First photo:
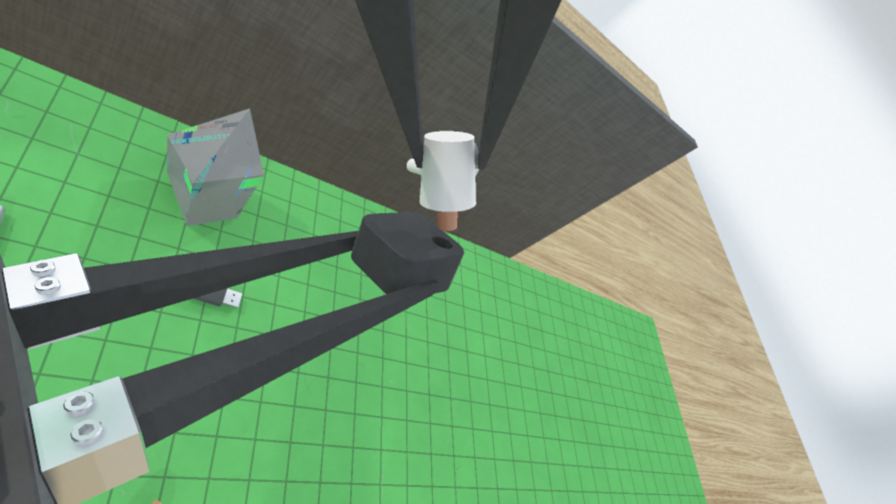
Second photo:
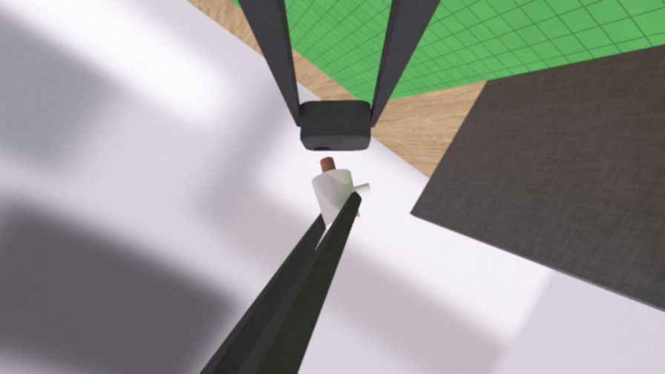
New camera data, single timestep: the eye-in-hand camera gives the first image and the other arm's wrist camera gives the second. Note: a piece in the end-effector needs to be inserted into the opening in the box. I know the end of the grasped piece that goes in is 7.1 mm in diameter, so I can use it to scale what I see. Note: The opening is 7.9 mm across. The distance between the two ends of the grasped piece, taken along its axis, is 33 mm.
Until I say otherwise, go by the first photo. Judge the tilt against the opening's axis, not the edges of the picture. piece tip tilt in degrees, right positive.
19
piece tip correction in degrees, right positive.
-19
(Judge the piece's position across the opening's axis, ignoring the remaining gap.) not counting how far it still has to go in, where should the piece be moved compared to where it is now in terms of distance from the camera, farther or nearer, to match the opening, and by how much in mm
nearer, 2 mm
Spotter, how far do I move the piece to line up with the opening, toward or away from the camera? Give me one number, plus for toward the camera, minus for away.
+2 mm
